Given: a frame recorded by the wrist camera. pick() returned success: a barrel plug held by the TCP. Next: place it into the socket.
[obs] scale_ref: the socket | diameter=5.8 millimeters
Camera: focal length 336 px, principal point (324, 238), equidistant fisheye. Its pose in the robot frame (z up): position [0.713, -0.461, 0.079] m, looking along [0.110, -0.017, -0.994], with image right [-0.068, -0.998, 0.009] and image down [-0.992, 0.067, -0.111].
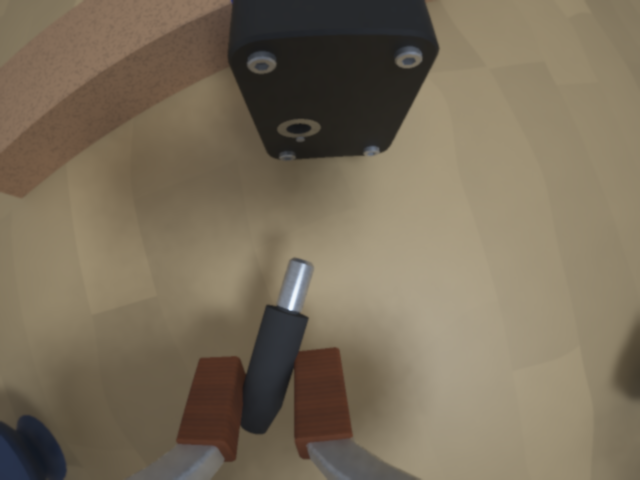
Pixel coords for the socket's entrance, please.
(298, 128)
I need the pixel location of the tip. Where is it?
(303, 260)
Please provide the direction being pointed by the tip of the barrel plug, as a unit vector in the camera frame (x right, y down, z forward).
[0.29, -0.95, 0.12]
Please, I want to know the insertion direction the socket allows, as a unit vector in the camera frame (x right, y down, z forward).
[-0.07, -0.99, 0.11]
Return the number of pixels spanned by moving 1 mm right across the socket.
4.4
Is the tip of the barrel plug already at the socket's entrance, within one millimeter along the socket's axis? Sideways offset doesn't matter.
No
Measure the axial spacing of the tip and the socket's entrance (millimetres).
29.4 mm
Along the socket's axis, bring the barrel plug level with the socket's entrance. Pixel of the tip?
(295, 126)
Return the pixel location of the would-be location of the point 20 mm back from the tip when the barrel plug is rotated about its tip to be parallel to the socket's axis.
(309, 356)
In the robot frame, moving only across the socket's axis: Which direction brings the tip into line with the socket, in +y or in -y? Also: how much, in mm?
-y, 0.6 mm
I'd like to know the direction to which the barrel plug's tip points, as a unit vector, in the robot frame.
[0.94, -0.35, -0.01]
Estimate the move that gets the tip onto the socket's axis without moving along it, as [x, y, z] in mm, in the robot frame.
[0.0, -0.6, -1.1]
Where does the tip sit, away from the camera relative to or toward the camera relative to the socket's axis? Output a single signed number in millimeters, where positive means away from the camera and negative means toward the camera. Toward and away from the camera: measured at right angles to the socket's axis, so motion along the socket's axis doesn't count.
-1.1
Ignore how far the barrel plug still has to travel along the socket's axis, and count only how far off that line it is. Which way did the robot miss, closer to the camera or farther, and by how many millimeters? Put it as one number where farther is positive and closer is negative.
-1.1 mm
